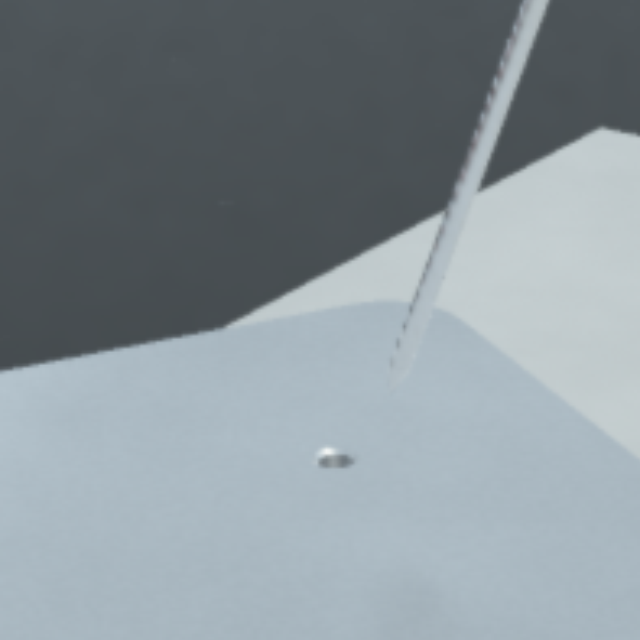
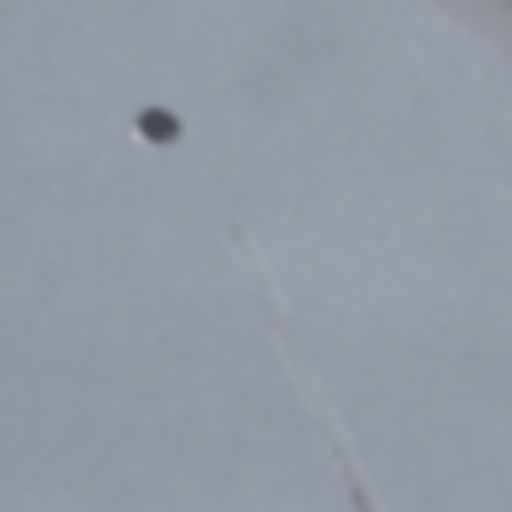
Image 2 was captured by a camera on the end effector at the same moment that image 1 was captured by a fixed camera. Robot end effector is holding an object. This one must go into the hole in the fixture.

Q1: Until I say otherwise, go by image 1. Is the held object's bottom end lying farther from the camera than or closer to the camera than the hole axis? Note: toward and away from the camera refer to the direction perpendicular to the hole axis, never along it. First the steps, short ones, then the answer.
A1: Image 1: leading end at (389, 393), hole at (335, 457)
Image 2: leading end at (232, 222), hole at (156, 129)
Let g be the gap along the axis, d the offset away from image 1's camera, and s the offset to the right in image 1
s ≈ 4.8 mm
In image 1 it looks 5.4 mm out along the axis: 0.9 g + 0.44 d = 5.4
In image 2 it looks 5.9 mm out along the axis: 0.55 g - 0.63 d - 0.55 s = 5.9
Solving: g = 8.8 mm, d = -5.8 mm
Answer: Closer
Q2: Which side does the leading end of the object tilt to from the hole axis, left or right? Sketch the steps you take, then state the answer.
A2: Leading end at (389, 393)
30 mm back along its center line: (500, 96)
If it were straight, that would be at (385, 59)
The difference has a component of 113.0 px right
At about 12.38 px/mm, that's 113.0 / 12.38 = 9.1 mm
Its tail end leans asin(9.1 / 30) = 18° that way, so its leading end points left
Answer: Left
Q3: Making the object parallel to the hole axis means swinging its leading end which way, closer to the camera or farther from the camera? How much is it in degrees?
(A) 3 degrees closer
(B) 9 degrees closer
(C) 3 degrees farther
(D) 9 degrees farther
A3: B
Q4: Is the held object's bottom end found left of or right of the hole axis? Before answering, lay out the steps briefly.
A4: Leading end at (389, 393), hole at (335, 457)
Gap along the axis ≈ 8.9 mm
Pushed straight in, it lands at (391, 486)
Its miss has a component of 54.8 px right
Scale that way ≈ 11.35 px/mm
Offset = 54.8 / 11.35 = 4.8 mm
Answer: Right
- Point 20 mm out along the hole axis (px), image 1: (331, 249)
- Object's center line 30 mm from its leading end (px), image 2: (337, 443)
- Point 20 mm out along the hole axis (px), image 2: (127, 269)
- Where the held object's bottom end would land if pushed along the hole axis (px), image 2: (241, 161)
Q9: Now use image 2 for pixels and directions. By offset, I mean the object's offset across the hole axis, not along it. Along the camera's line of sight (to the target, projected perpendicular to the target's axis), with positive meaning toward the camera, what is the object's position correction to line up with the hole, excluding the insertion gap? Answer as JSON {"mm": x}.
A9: {"mm": 1.5}
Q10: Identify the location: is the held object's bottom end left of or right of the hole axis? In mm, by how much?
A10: Right, 7.4 mm
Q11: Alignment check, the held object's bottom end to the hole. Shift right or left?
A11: Left
